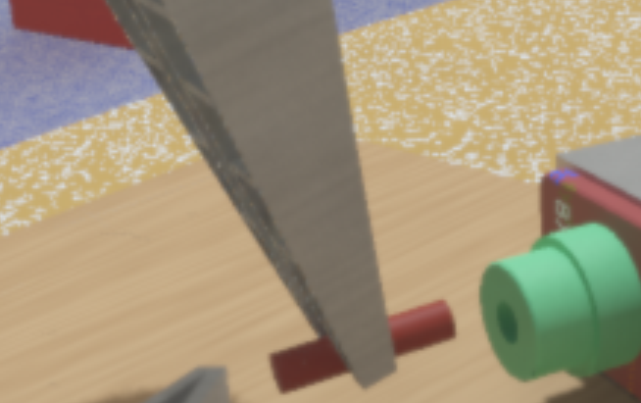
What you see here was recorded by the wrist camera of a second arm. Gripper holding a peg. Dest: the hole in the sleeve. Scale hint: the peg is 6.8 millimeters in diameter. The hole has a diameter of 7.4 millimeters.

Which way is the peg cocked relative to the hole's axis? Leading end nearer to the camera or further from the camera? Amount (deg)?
nearer, 5 deg
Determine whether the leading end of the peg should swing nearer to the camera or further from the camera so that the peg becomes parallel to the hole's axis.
further
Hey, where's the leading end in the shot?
x=447, y=319
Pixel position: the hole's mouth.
x=507, y=322
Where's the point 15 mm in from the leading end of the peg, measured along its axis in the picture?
x=361, y=346
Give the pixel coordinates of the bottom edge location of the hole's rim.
x=513, y=344
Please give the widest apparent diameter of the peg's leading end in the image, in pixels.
42 px
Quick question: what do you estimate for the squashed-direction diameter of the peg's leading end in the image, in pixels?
12 px
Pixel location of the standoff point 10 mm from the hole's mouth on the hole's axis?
x=452, y=338
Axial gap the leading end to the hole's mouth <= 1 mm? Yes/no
no
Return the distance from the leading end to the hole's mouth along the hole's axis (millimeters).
10 mm
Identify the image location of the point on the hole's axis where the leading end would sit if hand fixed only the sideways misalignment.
x=455, y=337
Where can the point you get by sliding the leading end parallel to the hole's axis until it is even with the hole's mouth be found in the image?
x=500, y=304
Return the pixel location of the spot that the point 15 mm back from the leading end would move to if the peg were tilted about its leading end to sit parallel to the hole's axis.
x=363, y=343
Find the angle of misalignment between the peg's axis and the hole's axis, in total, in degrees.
6 deg
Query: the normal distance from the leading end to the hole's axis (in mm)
3 mm
